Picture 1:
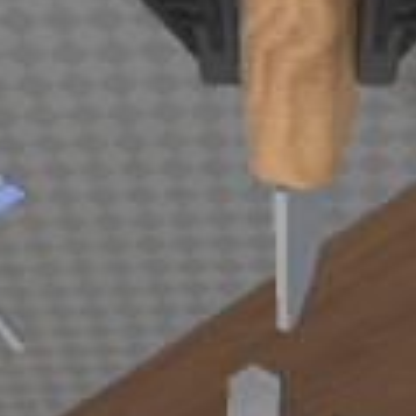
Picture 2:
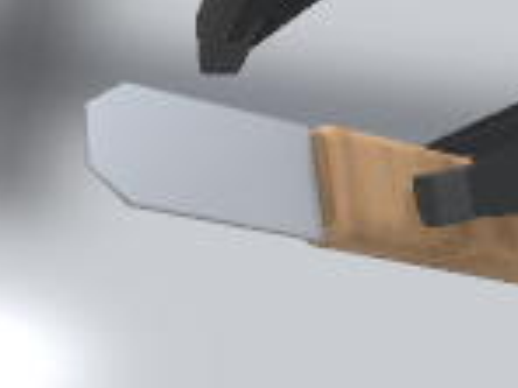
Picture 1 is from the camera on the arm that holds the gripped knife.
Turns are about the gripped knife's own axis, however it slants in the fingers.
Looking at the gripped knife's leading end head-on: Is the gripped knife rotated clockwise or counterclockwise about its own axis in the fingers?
counterclockwise

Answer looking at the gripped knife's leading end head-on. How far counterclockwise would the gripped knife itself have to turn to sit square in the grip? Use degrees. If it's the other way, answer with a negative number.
-17.6

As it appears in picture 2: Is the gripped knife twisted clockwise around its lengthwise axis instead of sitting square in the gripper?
no

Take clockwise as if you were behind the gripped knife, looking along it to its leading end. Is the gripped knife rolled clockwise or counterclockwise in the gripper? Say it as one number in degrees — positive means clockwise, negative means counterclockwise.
17.6
